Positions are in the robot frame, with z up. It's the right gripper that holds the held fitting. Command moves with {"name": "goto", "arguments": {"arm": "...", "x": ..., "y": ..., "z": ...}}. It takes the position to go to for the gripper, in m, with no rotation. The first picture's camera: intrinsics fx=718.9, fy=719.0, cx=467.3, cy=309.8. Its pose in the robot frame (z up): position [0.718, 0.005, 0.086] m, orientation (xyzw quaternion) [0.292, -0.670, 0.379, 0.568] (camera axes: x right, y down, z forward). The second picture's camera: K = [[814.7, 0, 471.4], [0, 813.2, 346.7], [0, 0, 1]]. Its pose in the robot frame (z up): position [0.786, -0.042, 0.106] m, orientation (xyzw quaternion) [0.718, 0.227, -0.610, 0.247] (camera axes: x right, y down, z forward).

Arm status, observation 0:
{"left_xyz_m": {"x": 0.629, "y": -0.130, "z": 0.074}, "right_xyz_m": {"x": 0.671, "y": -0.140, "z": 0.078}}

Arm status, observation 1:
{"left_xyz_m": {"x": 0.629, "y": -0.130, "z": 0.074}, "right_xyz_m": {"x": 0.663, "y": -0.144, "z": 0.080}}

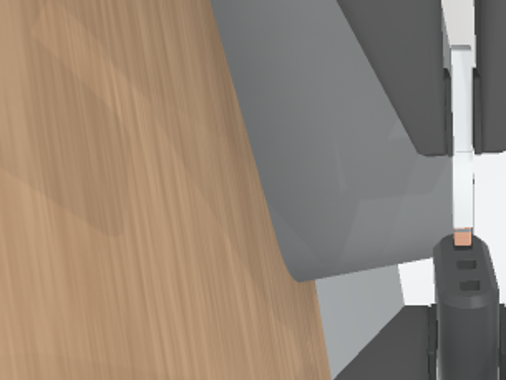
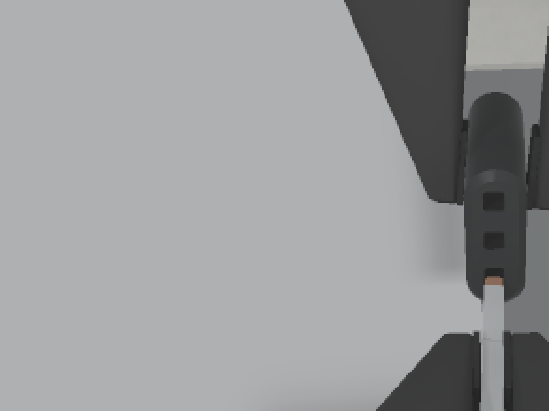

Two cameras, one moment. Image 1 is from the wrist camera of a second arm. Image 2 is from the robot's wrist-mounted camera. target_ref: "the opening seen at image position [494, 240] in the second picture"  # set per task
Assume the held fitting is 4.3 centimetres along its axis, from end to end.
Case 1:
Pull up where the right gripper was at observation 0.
{"x": 0.671, "y": -0.140, "z": 0.078}

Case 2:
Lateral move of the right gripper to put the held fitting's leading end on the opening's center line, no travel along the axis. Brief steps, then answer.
Now at {"x": 0.663, "y": -0.144, "z": 0.080}
Move by {"x": 0.000, "y": 0.011, "z": 0.001}
x: 0.663 + 0.000 = 0.663
y: -0.144 + 0.011 = -0.133
z: 0.080 + 0.001 = 0.081
So: {"name": "goto", "arguments": {"arm": "right", "x": 0.663, "y": -0.133, "z": 0.081}}
